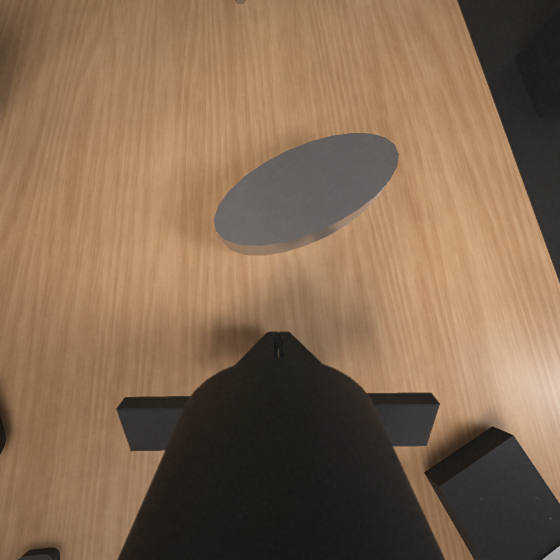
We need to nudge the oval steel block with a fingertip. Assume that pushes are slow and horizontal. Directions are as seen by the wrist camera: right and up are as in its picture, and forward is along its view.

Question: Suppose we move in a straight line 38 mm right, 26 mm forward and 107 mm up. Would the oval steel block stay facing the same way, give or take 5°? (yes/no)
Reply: no

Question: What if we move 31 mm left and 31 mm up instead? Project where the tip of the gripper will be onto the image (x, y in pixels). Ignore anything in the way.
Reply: (226, 288)

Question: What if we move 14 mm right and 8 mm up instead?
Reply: (302, 326)

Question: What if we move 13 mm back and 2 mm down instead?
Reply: (278, 349)

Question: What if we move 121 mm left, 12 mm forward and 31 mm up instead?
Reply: (91, 287)
